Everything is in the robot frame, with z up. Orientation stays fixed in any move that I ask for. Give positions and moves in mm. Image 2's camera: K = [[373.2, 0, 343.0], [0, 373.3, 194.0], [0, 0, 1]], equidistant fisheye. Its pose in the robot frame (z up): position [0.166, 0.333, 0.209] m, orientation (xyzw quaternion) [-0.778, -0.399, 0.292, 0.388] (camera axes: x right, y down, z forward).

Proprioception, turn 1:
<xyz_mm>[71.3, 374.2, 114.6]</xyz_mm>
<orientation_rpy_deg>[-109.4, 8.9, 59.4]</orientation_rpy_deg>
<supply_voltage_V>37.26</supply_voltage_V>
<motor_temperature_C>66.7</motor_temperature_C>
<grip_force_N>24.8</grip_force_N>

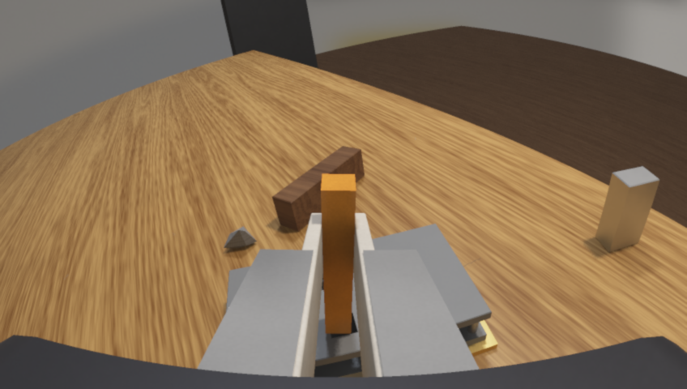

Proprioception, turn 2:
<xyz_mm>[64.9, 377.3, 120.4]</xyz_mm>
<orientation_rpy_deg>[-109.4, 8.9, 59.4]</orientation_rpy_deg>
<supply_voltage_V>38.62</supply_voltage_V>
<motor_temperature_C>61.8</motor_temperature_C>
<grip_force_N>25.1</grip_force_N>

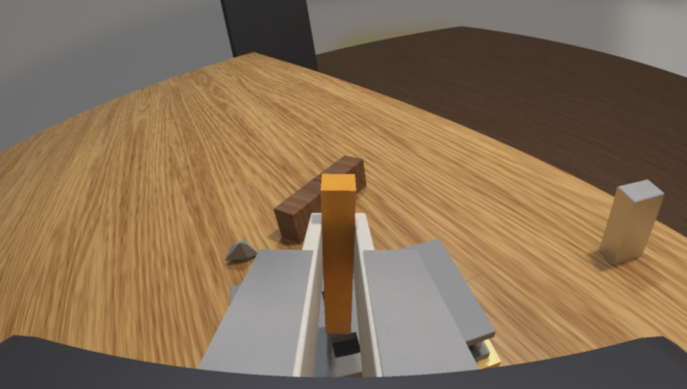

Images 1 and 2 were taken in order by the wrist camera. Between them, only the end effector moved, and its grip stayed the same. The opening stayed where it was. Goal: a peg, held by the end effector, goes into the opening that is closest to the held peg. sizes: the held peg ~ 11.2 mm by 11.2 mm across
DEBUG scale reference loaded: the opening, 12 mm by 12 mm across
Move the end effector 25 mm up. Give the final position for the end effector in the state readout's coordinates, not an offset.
[64.9, 377.3, 145.4]

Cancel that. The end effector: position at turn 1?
[71.3, 374.2, 114.6]

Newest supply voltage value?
38.62 V
